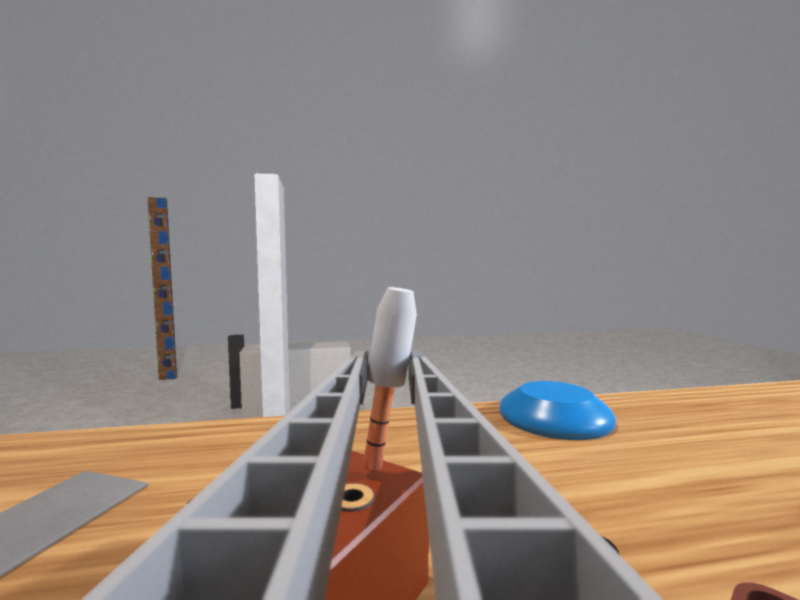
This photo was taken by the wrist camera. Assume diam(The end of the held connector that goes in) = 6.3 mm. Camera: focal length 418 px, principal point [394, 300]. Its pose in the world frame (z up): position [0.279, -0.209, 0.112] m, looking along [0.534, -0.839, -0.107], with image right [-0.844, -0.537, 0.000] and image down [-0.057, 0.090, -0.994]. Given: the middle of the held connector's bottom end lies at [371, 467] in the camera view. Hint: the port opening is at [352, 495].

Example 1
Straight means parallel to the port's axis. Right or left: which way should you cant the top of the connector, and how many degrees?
Left, 9 degrees
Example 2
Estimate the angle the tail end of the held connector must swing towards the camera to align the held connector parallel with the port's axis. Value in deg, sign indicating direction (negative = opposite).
-1
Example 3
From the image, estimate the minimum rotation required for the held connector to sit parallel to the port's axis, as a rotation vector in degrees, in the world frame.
[-4, 8, 0]
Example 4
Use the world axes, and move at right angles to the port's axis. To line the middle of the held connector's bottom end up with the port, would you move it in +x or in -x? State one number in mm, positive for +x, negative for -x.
-2.7
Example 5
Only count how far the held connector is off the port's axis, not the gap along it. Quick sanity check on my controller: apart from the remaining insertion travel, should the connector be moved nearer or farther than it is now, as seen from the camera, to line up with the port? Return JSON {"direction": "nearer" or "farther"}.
{"direction": "nearer"}
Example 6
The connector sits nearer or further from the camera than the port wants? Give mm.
Further, 12.8 mm.
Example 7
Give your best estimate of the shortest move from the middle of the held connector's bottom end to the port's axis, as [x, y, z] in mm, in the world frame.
[-2.7, 14.0, 0.0]
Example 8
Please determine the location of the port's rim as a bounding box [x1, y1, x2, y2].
[340, 488, 363, 502]
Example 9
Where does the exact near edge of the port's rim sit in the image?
[351, 502]
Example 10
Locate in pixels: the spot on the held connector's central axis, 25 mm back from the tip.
[383, 395]
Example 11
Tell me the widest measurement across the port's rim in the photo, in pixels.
23
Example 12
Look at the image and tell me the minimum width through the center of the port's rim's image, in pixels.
13
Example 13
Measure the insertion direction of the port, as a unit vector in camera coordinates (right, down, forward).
[0.00, 0.99, 0.11]
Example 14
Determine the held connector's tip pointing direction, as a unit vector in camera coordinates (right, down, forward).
[-0.16, 0.98, 0.11]
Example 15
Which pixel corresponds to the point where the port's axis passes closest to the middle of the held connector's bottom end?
[352, 490]
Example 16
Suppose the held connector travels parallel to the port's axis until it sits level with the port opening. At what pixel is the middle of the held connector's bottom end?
[371, 472]
